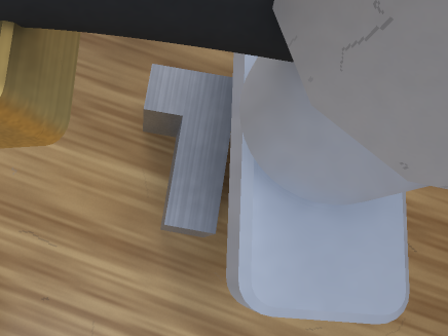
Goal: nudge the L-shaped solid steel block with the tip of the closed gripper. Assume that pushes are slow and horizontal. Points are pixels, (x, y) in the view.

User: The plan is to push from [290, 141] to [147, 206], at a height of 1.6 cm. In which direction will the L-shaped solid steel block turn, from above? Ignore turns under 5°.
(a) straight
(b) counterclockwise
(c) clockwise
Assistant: c
